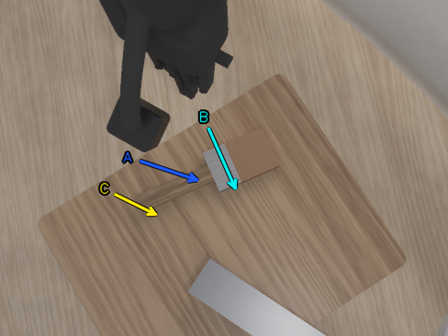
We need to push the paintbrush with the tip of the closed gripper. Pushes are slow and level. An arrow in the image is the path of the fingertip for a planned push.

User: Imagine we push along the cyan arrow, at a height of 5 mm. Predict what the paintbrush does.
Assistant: It slides, and turns clockwise by about 35° (seen from above).
